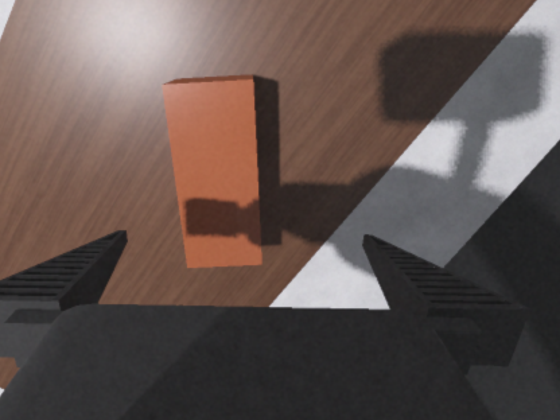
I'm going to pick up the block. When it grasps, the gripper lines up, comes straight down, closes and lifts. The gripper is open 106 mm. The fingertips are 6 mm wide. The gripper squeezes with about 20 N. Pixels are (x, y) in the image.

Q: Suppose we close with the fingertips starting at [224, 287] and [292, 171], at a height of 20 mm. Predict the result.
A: It slips out as the fingers close.
